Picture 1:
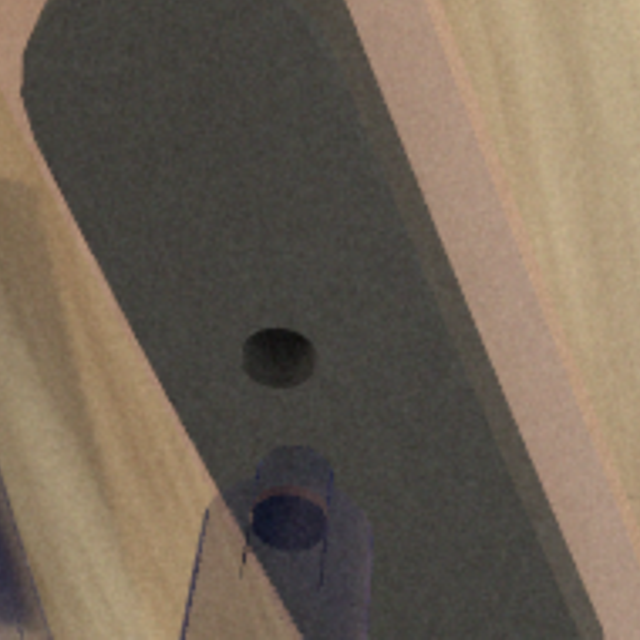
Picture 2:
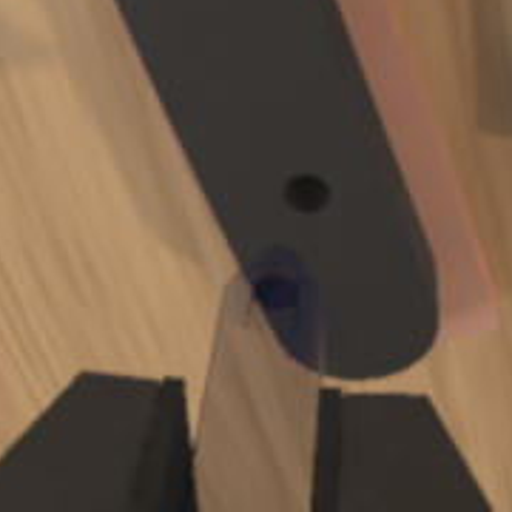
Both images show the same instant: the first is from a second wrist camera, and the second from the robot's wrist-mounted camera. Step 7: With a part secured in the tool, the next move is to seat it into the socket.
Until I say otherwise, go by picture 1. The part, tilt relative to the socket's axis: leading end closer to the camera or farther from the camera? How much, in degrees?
1° farther
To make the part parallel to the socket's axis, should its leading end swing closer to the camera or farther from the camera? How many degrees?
1° closer
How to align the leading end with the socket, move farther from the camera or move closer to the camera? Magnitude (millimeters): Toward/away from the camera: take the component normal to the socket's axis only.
0 mm
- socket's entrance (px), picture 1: (278, 358)
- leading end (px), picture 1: (295, 472)
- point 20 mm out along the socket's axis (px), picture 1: (252, 604)
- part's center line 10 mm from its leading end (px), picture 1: (278, 602)
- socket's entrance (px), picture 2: (307, 194)
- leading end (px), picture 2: (279, 261)
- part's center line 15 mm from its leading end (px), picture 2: (263, 386)
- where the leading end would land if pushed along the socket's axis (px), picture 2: (291, 195)
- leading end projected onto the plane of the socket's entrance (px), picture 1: (304, 355)
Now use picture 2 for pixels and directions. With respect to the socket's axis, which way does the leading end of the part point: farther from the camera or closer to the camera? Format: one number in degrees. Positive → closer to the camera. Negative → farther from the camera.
+1
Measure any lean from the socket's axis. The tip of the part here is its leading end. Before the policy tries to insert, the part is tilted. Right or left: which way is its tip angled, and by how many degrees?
Left, 2 degrees
